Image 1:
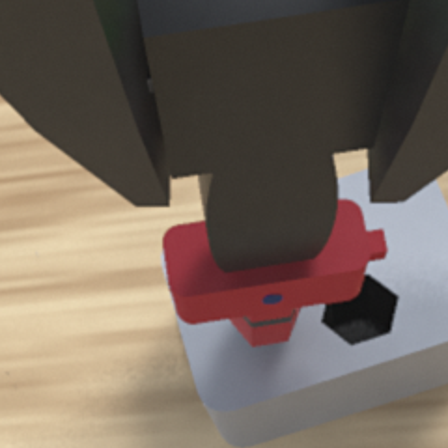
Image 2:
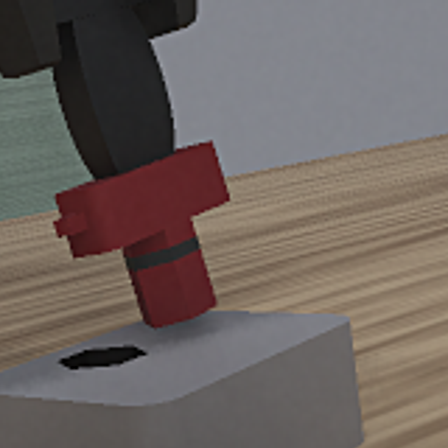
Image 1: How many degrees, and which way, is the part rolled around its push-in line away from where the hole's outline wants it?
7° clockwise.

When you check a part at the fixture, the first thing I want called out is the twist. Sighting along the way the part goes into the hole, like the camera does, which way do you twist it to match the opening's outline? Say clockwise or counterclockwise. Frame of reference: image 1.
counterclockwise

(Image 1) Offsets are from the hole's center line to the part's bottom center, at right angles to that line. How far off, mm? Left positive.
18.4 mm

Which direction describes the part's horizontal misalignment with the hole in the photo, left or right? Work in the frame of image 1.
Left

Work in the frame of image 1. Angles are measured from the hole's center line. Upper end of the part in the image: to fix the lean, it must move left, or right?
left

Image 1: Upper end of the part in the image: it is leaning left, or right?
right

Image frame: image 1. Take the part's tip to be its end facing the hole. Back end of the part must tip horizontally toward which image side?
Left

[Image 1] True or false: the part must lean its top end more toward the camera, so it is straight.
False
